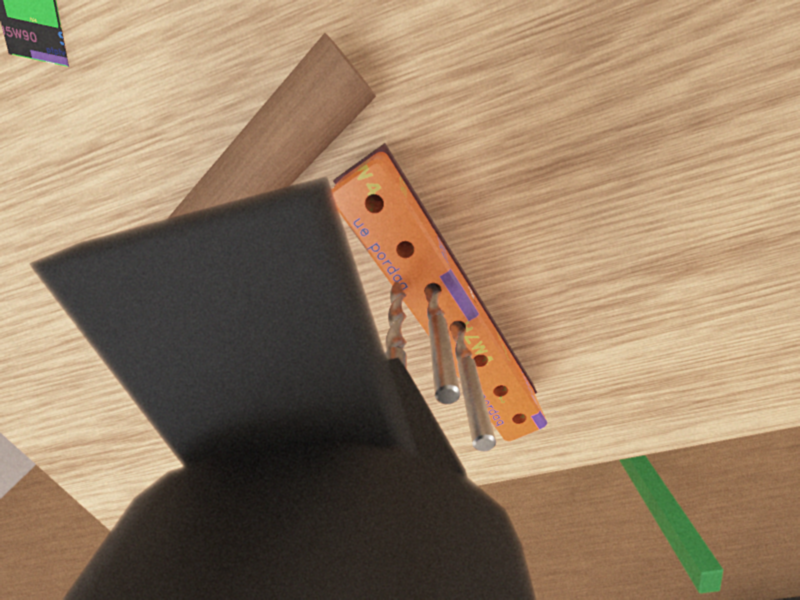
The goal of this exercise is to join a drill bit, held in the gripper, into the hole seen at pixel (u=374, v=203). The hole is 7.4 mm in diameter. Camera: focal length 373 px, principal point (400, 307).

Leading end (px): (398, 288)
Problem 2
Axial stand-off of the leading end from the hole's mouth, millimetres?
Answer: Can't tell exactly from nearly end-on: probably 0 to 11 mm. A side view would help.
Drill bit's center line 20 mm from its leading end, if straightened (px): (397, 311)
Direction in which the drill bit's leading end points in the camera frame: [0.01, -0.47, 0.88]
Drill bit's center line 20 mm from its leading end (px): (397, 311)
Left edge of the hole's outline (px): (364, 202)
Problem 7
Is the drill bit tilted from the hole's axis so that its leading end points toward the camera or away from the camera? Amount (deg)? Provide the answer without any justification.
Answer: 0 deg
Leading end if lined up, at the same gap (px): (374, 204)
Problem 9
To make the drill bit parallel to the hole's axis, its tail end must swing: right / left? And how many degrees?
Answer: 0 deg
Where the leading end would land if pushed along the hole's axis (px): (398, 287)
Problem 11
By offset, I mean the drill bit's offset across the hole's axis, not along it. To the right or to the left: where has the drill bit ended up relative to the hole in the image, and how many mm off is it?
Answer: To the right, 14 mm
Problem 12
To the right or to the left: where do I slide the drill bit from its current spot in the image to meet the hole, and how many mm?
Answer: To the left, 14 mm
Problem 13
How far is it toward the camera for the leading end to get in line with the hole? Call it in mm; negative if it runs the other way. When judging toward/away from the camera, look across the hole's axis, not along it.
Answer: 33
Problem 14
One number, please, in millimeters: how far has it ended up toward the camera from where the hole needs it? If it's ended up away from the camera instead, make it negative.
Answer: -33 mm
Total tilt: 0 deg
